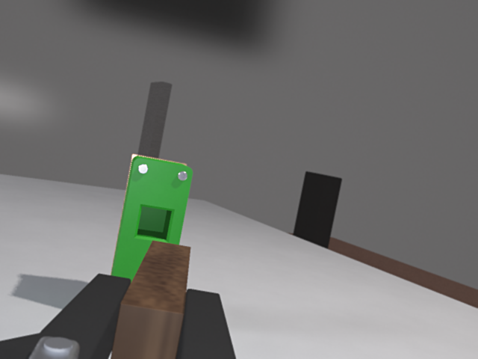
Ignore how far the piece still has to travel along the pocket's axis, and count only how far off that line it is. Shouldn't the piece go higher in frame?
Yes

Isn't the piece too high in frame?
No

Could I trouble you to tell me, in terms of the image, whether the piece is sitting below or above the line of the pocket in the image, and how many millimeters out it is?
Below, 1.7 mm

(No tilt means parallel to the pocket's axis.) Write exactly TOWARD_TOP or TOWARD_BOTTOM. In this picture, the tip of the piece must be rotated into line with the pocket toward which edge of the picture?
TOWARD_TOP

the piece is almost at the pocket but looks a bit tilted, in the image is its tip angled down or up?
its tip is angled down.

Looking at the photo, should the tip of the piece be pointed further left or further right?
It should be pointed further left.

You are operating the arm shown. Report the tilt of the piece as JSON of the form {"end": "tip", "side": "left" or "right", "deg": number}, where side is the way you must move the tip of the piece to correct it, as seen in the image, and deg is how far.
{"end": "tip", "side": "left", "deg": 10}

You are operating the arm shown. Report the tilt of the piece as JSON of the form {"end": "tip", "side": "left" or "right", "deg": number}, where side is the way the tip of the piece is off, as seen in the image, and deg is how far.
{"end": "tip", "side": "right", "deg": 10}
